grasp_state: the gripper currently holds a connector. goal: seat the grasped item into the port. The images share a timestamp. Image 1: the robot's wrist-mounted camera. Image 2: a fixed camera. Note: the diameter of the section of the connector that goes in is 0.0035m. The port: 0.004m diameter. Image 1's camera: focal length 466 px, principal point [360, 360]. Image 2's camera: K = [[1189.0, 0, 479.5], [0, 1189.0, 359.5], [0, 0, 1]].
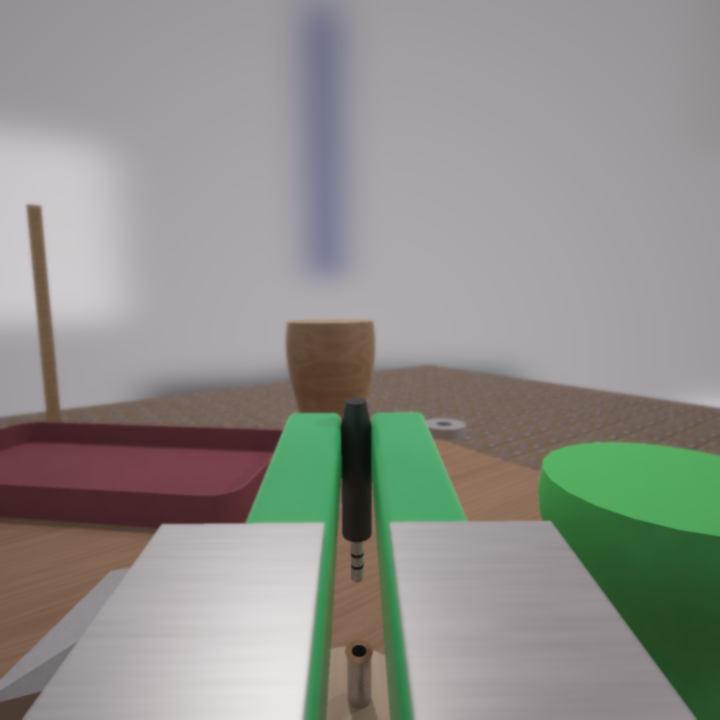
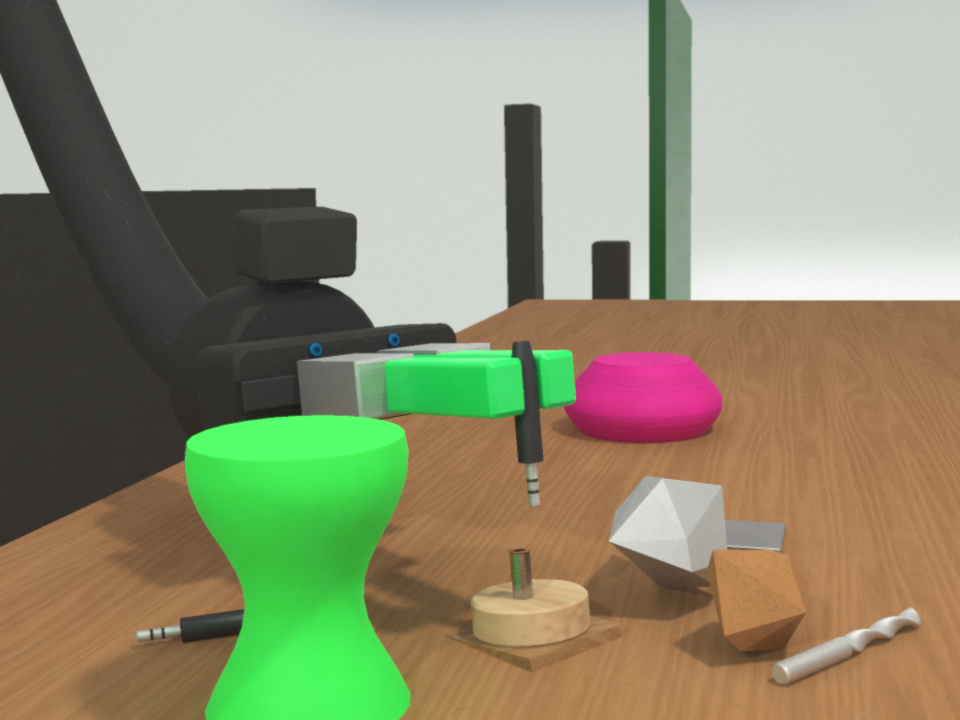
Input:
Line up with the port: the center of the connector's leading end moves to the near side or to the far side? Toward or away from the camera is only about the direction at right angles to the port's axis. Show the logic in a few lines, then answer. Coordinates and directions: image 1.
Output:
Image 1: tip at [357, 579], port at [359, 651]
Image 2: tip at [534, 506], port at [519, 550]
Let g be the gap along the axis, d the offset away from image 1's camera, and s the offset to the right in image 1
s ≈ -0.3 mm
In image 1 it looks 16.6 mm out along the axis: 0.71 g + 0.7 d = 16.6
In image 2 it looks 13.0 mm out along the axis: 0.97 g - 0.18 d - 0.15 s = 13.0
Solving: g = 14.9 mm, d = 8.6 mm
Answer: near side

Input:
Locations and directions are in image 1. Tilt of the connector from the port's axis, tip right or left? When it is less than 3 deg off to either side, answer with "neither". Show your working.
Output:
Tip at [357, 579]
50 mm back along its center line: [355, 404]
If it were straight, that would be at [356, 404]
The difference has a component of 0.3 px left
At about 4.01 px/mm, that's 0.3 / 4.01 = 0.1 mm
Its back end leans asin(0.1 / 50) = 0° that way
Answer: neither

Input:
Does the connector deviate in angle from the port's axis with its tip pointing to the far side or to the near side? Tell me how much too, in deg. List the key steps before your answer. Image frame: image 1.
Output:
Tip at [357, 579]
50 mm back along its center line: [355, 404]
If it were straight, that would be at [356, 404]
The difference has a component of 0.0 px to the near side
At about 1.26 px/mm, that's 0.0 / 1.26 = 0.0 mm
Its back end leans asin(0.0 / 50) = 0° that way
Answer: 0 deg
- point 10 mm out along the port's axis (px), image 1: [358, 618]
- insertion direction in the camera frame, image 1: [0.00, 0.98, 0.22]
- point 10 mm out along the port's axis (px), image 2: [516, 519]
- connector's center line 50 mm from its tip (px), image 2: [521, 344]
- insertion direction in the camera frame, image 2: [0.08, 0.99, 0.07]
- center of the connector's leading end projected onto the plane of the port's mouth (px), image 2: [538, 553]
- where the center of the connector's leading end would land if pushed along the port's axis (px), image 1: [357, 625]

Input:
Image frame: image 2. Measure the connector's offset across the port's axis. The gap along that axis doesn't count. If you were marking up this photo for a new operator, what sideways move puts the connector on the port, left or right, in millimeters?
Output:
Left, 5.8 mm

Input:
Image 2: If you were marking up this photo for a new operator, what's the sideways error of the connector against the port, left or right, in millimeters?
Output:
Right, 5.8 mm
